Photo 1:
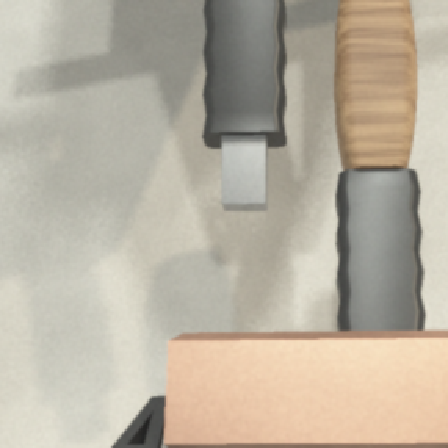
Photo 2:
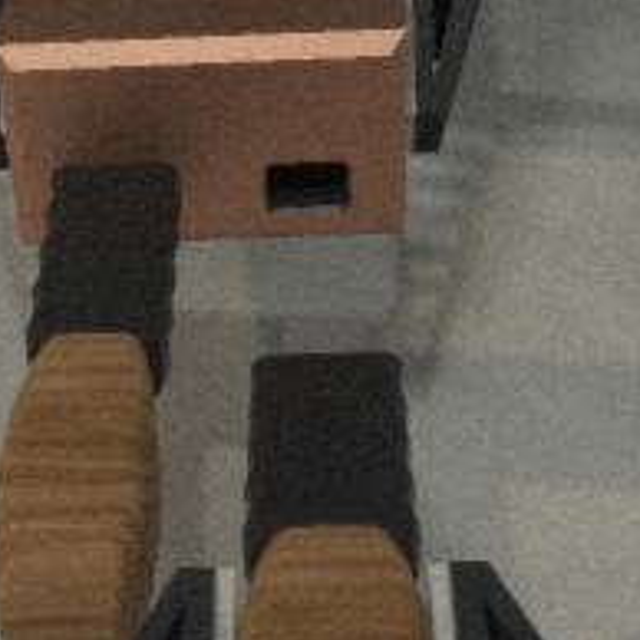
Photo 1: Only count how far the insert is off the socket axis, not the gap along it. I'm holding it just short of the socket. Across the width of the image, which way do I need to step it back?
To the right.
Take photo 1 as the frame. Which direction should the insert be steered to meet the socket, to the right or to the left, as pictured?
It should be steered to the right.
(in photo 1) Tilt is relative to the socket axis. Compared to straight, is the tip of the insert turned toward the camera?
No
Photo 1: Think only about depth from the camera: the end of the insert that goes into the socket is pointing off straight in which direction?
Away from the camera
